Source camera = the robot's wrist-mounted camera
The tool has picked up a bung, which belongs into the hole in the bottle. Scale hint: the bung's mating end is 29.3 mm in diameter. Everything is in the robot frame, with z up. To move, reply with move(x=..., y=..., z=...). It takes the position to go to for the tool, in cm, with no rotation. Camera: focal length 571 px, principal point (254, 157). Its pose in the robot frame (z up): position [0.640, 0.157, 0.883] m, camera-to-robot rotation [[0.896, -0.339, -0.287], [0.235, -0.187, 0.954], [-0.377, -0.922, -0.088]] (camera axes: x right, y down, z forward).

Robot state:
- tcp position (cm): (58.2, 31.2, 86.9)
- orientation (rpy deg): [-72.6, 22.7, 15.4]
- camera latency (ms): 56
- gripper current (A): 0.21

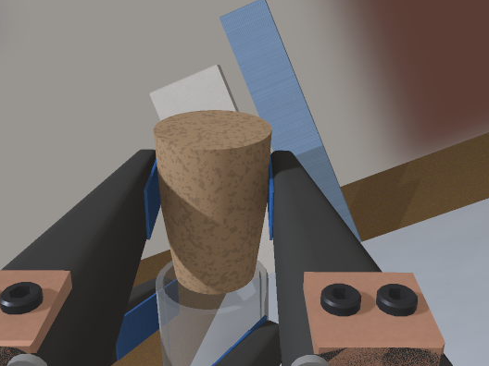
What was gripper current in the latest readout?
0.21 A

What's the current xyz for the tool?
(58.2, 31.2, 86.9)

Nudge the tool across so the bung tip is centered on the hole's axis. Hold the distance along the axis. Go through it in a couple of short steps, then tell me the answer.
Now at (58.2, 31.2, 86.9)
Move by (-0.2, 0.4, 0.2)
x: 58.2 - 0.2 = 58.0
y: 31.2 + 0.4 = 31.6
z: 86.9 + 0.2 = 87.1
So: move(x=58.0, y=31.6, z=87.1)
